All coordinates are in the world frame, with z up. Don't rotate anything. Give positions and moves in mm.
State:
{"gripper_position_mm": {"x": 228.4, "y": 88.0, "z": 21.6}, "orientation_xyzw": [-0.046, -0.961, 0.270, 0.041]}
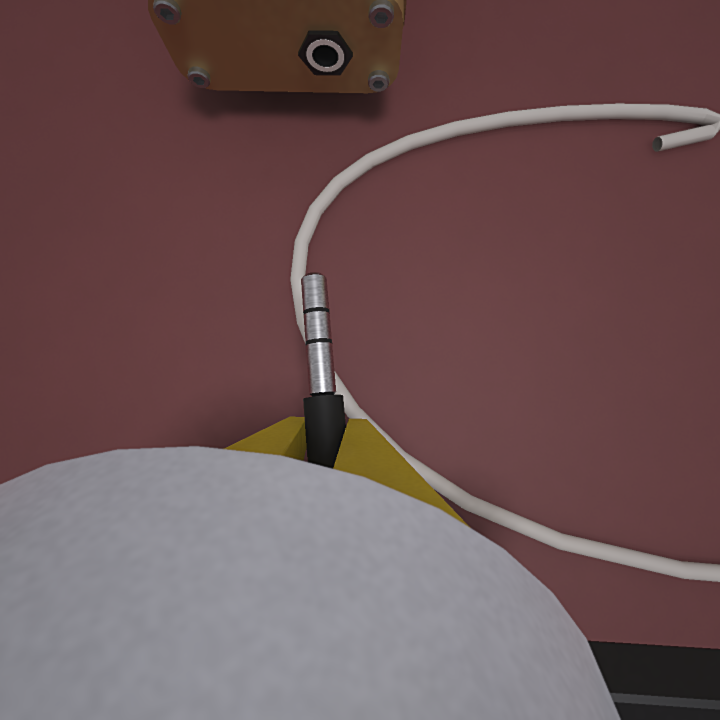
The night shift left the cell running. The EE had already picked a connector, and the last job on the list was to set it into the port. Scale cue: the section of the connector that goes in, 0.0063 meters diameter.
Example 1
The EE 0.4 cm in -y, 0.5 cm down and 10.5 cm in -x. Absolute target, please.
{"x": 123.4, "y": 84.0, "z": 16.6}
